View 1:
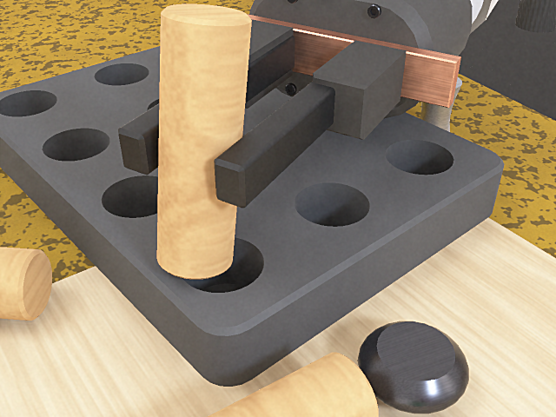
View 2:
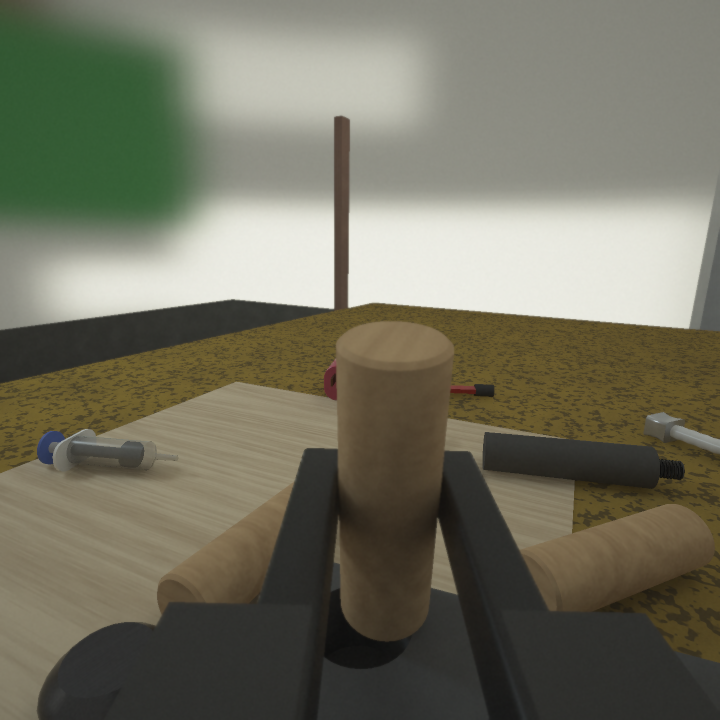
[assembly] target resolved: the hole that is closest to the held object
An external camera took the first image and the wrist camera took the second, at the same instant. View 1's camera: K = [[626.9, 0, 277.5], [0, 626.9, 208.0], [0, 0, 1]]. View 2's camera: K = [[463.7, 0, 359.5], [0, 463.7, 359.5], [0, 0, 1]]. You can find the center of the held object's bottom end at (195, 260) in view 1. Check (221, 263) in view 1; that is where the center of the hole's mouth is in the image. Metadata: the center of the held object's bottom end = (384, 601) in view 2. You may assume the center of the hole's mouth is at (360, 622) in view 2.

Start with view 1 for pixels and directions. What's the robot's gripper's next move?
Tilt the held object's back end 6.8° left and 8.2° toward the camera, pivoting on its leading end. Move the held object 8.4 mm right. Then guide it straight in.
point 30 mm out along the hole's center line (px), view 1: (216, 186)
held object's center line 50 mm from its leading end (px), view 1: (202, 112)
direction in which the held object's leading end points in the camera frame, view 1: [-0.10, 0.89, 0.45]
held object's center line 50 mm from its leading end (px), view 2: (390, 452)
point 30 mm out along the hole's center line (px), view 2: (361, 523)
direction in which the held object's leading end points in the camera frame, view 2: [0.00, 0.91, 0.42]
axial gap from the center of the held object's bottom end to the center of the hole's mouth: 2.2 mm
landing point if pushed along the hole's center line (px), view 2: (384, 608)
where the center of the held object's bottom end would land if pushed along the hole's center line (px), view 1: (195, 265)
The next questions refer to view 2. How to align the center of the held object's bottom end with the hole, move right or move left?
left
